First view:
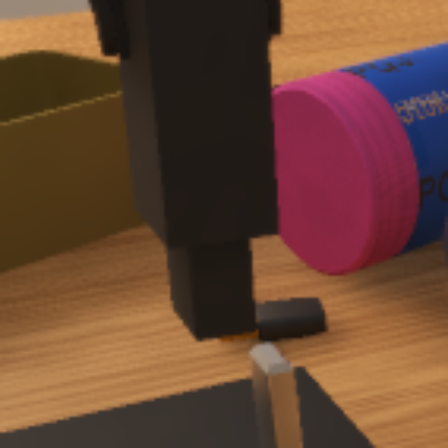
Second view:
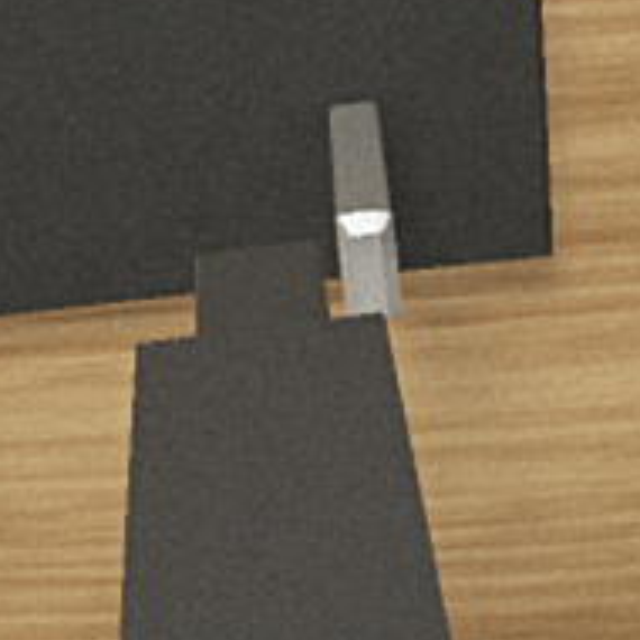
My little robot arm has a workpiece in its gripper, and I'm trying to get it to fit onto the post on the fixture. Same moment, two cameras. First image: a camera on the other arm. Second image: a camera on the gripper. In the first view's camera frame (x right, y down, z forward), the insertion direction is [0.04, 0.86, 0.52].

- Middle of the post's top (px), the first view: [270, 353]
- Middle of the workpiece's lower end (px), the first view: [213, 319]
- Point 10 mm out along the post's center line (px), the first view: [265, 311]
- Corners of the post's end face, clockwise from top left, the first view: [253, 345], [270, 341], [288, 361], [270, 365]
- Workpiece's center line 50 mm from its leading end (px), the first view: [193, 82]
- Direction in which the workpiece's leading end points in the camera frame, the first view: [0.00, 0.87, 0.49]
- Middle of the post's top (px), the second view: [370, 276]
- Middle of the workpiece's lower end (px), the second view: [269, 331]
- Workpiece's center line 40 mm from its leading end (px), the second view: [289, 578]
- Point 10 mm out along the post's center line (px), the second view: [374, 323]
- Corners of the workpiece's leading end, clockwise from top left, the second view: [193, 254], [318, 237], [339, 403], [222, 418]
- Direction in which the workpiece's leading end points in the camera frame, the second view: [-0.06, -0.53, 0.85]
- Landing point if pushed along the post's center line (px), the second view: [269, 282]
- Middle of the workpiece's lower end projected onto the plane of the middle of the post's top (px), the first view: [219, 363]
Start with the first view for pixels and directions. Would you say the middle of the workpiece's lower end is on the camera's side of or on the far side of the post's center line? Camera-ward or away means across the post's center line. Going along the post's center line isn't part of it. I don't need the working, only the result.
Camera's side
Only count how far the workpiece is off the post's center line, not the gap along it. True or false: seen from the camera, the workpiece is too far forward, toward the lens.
True
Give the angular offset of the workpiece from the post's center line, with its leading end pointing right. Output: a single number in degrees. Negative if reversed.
-2.8
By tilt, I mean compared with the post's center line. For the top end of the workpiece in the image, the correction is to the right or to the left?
left
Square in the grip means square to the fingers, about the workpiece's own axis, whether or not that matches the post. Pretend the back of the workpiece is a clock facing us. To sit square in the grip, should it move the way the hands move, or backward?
It should move the way the hands move, 6.4°.
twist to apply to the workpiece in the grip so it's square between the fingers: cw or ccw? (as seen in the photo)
cw
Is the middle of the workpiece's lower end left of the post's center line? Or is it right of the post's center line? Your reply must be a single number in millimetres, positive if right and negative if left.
-11.3
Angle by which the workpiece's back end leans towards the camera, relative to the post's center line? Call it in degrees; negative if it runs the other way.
-1.0
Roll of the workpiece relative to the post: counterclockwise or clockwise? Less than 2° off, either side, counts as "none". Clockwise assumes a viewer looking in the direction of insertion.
none
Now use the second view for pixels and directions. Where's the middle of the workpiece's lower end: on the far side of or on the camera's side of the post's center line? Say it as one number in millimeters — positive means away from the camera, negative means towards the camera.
0.3
